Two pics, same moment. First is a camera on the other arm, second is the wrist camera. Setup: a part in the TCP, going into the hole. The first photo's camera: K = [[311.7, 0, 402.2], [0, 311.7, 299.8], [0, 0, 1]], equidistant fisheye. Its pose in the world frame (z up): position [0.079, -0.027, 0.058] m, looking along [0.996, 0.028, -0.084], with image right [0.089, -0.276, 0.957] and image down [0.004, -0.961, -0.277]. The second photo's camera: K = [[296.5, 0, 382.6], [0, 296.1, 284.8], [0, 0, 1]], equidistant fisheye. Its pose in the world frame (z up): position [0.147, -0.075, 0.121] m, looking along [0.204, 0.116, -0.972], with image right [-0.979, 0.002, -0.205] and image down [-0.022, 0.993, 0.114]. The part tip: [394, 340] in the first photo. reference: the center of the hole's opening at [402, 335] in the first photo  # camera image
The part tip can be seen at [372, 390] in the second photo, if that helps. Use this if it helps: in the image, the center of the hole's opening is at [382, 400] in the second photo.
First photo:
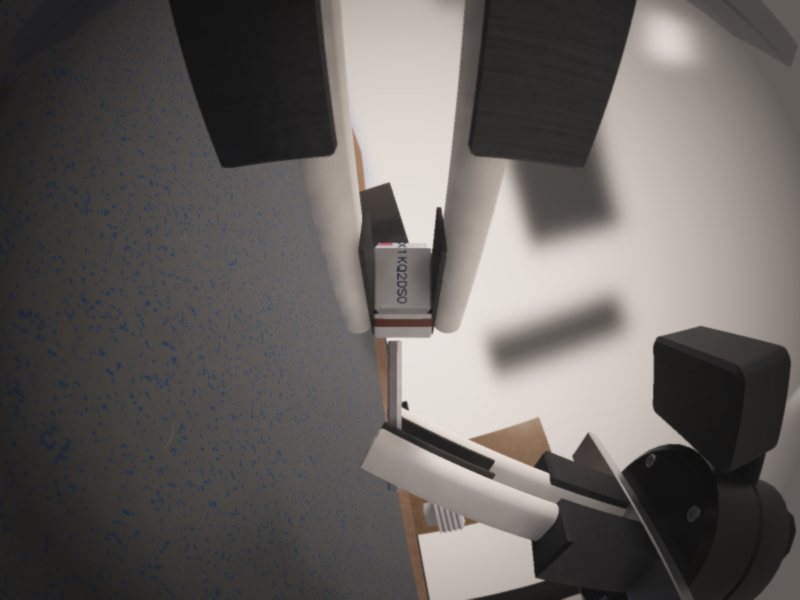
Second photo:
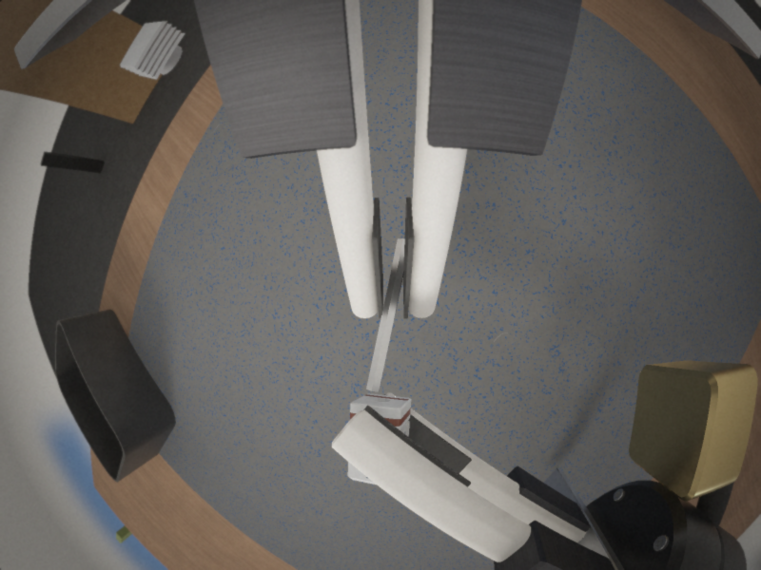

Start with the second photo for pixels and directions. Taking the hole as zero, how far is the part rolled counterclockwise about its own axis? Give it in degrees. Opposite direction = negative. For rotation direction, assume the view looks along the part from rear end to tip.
9
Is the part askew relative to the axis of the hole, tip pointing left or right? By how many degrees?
left, 9°
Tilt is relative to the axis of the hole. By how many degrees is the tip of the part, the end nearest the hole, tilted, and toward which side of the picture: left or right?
9° to the left
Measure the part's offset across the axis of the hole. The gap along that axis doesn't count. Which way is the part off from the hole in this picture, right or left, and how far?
Left, 2.9 mm
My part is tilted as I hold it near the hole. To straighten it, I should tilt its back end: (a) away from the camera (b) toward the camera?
a
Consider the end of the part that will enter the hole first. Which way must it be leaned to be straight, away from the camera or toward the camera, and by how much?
Toward the camera, 2°
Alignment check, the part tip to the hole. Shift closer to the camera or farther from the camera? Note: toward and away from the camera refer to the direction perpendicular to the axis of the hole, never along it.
closer
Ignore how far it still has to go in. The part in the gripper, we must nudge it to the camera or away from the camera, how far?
To the camera, 3.3 mm.
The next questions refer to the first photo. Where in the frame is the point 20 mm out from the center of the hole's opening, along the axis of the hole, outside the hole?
[402, 405]
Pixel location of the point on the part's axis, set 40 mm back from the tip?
[394, 474]
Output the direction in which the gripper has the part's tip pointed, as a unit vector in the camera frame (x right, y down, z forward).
[0.00, -0.99, 0.16]
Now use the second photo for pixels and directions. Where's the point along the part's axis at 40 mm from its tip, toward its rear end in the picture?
[400, 256]
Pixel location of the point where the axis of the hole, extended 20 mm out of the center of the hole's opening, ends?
[386, 329]
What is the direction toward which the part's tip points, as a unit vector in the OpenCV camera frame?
[-0.20, 0.97, -0.12]
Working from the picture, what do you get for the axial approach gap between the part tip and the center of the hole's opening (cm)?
0.20 cm
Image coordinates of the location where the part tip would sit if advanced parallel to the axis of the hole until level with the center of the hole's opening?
[372, 397]
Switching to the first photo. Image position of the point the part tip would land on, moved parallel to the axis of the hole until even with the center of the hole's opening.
[394, 333]
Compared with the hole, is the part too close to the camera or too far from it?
Too far
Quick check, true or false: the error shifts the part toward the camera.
False
